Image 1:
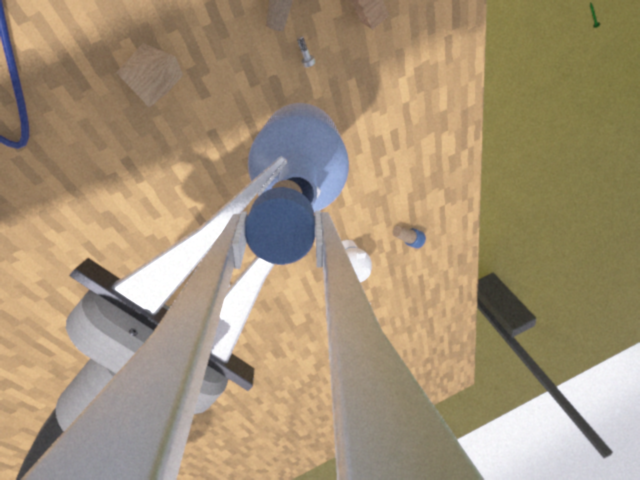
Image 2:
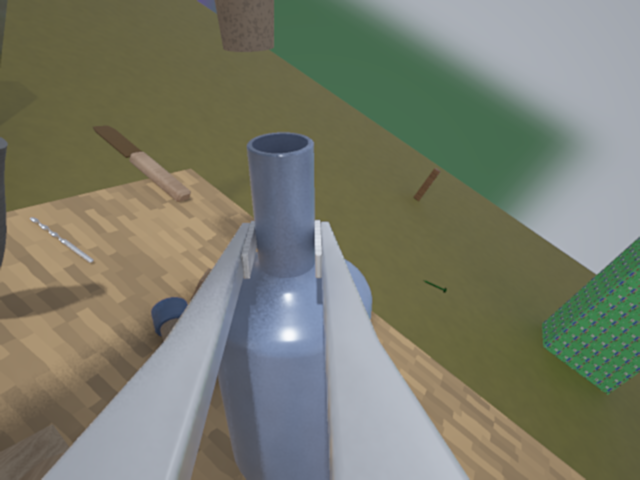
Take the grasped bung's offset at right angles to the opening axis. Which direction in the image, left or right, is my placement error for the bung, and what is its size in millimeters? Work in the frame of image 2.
Left, 7.1 mm
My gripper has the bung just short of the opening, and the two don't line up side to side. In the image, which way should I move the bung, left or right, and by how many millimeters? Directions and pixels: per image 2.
Right, 7.1 mm
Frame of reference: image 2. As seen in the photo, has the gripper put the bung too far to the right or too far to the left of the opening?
It has put it too far to the left.
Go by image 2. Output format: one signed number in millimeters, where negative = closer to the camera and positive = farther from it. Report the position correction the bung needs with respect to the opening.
-3.4
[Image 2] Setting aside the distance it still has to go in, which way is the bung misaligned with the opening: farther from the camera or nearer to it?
Farther
